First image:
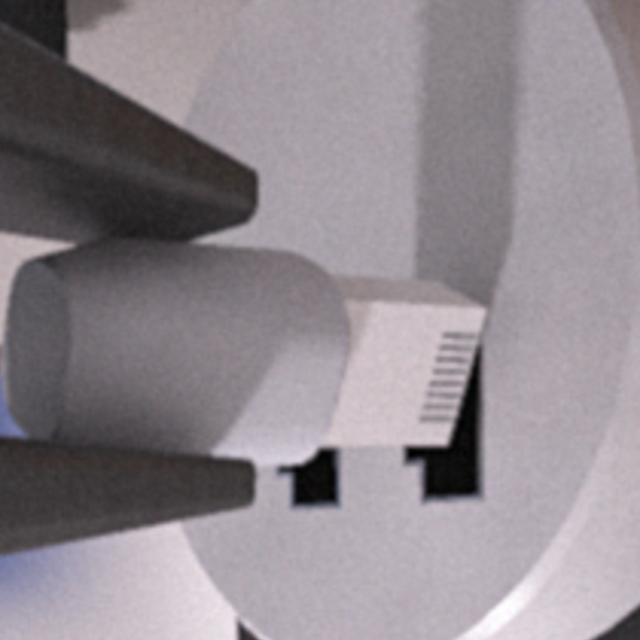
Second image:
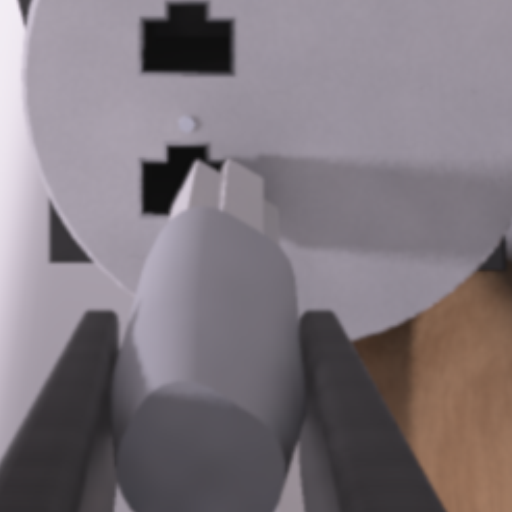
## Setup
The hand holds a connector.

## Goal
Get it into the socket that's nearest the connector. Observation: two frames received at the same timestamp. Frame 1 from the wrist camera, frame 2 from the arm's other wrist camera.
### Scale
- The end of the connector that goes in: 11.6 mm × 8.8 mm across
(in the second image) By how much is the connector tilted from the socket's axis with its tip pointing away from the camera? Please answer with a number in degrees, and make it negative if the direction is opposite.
3
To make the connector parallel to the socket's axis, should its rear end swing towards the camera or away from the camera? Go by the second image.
Away
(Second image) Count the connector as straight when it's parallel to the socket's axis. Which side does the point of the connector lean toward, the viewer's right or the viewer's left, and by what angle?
The viewer's right, 3°
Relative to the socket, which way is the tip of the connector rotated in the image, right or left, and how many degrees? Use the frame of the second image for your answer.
Right, 3 degrees
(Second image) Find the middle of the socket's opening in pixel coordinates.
(186, 188)
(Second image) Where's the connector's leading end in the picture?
(225, 206)
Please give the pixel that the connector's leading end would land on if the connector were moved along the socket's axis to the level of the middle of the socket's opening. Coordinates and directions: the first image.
(459, 364)
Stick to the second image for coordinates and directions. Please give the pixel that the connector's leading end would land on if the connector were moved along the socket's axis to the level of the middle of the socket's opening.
(225, 198)
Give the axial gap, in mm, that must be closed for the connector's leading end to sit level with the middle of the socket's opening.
1.8 mm
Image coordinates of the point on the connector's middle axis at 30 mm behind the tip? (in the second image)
(206, 397)
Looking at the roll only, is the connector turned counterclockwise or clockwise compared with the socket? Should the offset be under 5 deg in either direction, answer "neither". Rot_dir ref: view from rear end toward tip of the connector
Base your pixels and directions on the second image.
Clockwise
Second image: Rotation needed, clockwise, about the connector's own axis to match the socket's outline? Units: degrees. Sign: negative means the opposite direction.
-28
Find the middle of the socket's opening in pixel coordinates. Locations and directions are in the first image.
(450, 426)
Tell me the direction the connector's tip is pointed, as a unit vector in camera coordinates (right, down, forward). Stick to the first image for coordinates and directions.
[0.82, -0.08, 0.57]
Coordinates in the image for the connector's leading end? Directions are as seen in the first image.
(444, 363)
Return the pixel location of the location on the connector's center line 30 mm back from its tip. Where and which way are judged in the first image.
(119, 353)
